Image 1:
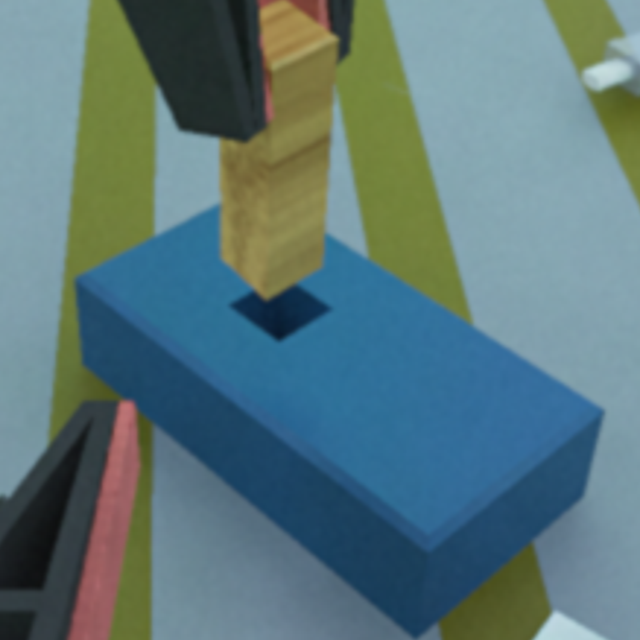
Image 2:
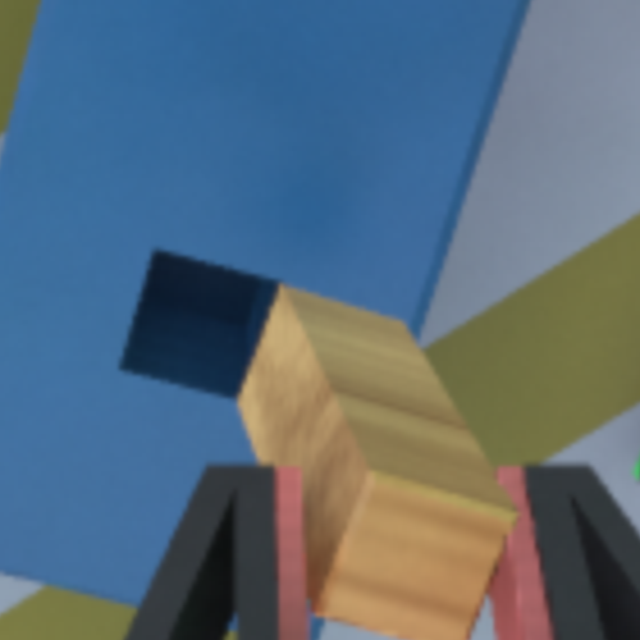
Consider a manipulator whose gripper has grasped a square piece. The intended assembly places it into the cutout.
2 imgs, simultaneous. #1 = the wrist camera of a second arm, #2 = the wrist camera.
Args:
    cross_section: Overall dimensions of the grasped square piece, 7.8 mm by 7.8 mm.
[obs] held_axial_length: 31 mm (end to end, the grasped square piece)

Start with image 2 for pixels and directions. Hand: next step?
Tilt the square piece's back end 7° left and 4° away from the camera, pivoting on its leading end. Twist it 4° counterclockwise, as seen from its back end. Shift the square piece 7.3 mm left and 2.6 mm away from the camera. Then guide it straight in.
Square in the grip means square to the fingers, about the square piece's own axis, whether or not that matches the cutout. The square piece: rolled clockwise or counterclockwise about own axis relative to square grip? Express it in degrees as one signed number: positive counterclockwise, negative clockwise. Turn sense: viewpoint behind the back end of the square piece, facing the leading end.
-20
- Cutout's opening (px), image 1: (280, 307)
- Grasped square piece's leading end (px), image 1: (271, 264)
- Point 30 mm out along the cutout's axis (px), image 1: (287, 86)
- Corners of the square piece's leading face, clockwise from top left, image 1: (220, 260), (276, 228), (322, 269), (266, 302)
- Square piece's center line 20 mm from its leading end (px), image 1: (275, 122)
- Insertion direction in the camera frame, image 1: [-0.04, 0.78, 0.62]
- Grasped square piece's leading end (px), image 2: (319, 360)
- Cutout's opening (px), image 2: (201, 326)
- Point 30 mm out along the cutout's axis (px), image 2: (195, 538)
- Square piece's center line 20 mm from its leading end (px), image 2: (378, 483)
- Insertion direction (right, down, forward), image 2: [0.00, -0.34, 0.94]
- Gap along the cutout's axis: 12.4 mm
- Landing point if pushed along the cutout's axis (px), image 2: (312, 285)
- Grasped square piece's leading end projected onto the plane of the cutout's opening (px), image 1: (269, 350)
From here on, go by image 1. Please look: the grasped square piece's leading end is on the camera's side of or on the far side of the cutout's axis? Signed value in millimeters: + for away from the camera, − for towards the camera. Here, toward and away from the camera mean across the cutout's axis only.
-7.7
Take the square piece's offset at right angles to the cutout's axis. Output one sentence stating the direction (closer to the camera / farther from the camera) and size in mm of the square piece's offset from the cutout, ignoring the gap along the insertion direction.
The square piece is 7.7 mm closer to the camera.
